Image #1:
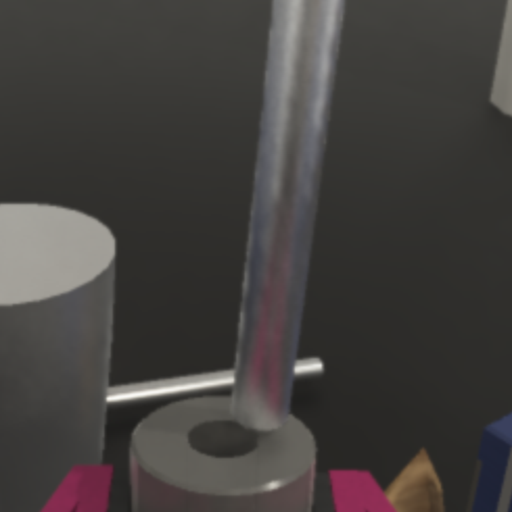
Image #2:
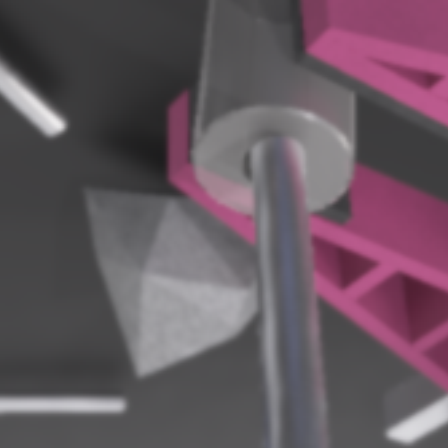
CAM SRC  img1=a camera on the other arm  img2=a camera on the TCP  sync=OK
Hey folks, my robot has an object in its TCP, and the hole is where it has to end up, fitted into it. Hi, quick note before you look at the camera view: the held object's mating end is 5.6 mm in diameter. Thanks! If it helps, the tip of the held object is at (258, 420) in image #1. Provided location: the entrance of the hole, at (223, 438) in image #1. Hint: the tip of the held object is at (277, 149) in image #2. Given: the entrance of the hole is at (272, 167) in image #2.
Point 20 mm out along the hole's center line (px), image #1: (230, 243)
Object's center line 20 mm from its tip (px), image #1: (281, 233)
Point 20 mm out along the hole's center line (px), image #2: (264, 315)
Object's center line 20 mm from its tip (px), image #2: (287, 299)
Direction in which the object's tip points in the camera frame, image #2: [-0.06, -0.80, 0.60]
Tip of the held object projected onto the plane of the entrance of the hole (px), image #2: (277, 142)
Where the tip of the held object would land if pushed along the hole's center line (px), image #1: (258, 429)
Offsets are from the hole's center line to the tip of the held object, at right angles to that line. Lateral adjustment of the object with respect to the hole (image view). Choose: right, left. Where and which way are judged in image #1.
Left
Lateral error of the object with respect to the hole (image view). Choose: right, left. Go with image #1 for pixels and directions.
Right
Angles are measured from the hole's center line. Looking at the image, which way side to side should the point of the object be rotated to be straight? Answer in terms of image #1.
Right
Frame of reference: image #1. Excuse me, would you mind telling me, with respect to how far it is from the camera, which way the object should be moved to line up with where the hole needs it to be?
Nearer the camera
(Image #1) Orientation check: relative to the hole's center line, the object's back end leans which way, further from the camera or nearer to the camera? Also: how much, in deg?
Nearer, 3.9°
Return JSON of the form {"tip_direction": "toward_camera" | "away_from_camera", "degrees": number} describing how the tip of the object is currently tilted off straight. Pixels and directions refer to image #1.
{"tip_direction": "away_from_camera", "degrees": 3.9}
